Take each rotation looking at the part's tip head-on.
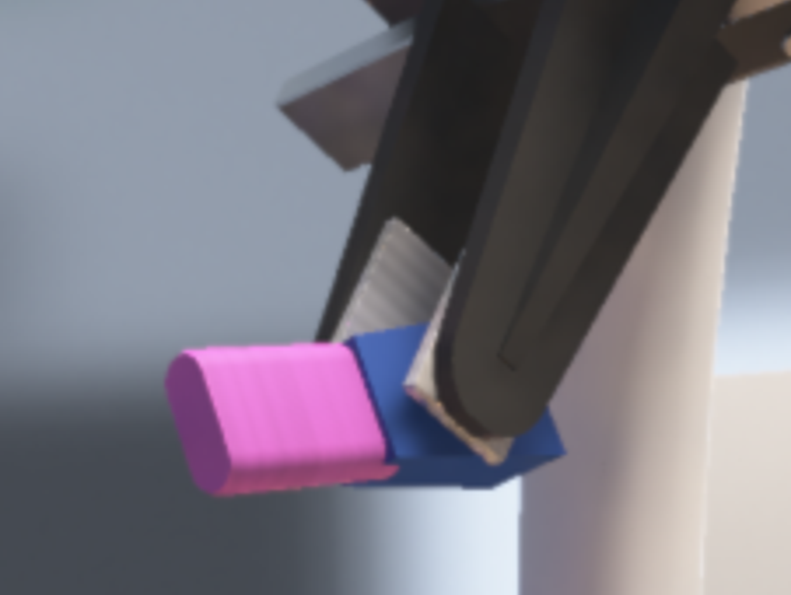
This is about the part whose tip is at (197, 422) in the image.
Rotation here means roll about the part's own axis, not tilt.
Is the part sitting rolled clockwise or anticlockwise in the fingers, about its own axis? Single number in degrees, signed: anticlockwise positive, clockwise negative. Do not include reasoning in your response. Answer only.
17
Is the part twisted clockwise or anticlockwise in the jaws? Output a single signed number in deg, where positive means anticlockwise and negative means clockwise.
17
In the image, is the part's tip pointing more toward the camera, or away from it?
Toward
